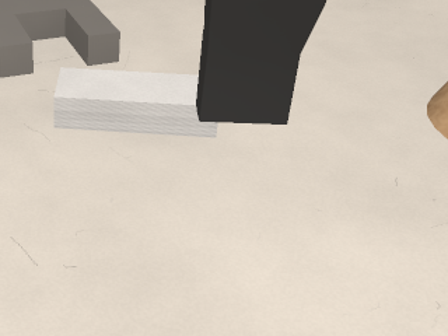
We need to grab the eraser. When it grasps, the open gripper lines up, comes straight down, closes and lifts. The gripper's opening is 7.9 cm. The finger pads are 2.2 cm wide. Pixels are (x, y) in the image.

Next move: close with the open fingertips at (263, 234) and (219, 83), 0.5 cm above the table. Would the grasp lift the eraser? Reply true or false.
false
